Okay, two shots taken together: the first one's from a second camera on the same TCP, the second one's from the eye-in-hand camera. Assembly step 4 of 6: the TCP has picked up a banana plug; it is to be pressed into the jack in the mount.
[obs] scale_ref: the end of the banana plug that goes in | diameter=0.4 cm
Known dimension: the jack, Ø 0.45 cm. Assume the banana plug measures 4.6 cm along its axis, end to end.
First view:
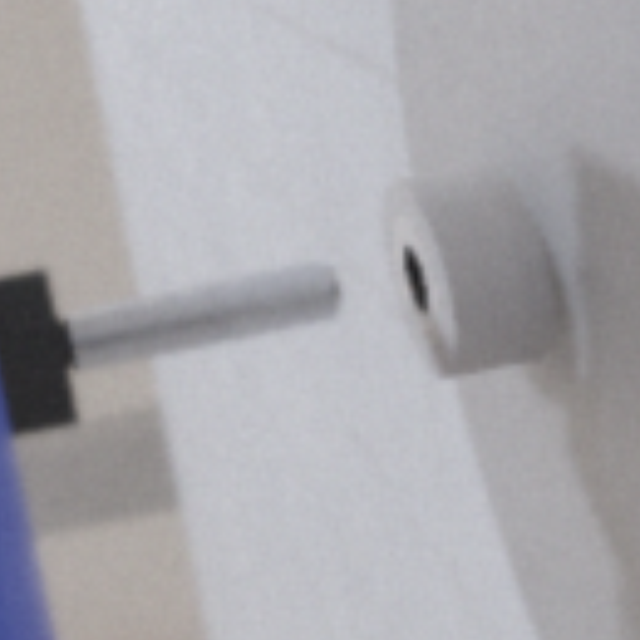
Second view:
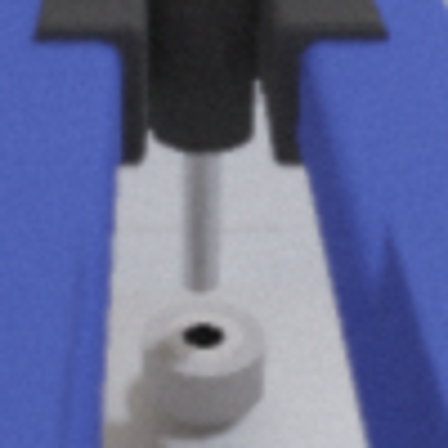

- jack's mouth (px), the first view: [416, 278]
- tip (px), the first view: [335, 287]
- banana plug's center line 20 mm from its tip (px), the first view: [33, 351]
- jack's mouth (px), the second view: [203, 336]
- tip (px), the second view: [200, 286]
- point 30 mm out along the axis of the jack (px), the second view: [206, 69]
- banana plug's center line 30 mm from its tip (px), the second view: [203, 15]
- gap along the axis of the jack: 4.6 mm
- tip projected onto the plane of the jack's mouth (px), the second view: [200, 324]
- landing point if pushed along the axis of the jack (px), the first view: [406, 273]
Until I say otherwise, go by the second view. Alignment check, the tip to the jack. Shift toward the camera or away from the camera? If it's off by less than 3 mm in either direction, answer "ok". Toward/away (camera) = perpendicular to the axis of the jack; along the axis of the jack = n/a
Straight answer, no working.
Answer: ok
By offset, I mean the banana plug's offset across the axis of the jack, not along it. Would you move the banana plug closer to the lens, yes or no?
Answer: Yes
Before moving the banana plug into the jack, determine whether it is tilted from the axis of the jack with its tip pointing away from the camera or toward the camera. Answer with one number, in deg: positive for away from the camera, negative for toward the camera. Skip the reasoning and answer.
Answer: 0.0
